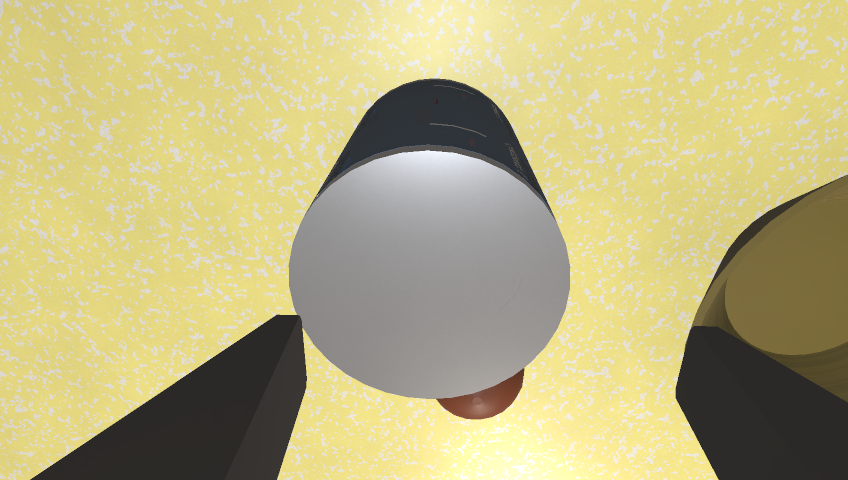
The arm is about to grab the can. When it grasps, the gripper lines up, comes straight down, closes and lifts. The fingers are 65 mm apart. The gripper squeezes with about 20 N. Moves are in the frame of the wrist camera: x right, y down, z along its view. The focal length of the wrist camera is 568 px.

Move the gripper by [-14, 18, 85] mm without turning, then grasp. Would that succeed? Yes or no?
No

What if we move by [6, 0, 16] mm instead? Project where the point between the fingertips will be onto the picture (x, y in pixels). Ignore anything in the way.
[511, 339]

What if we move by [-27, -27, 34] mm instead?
[359, 207]

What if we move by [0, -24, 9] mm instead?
[486, 218]

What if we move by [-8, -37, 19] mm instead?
[442, 156]

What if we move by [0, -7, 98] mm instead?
[457, 276]
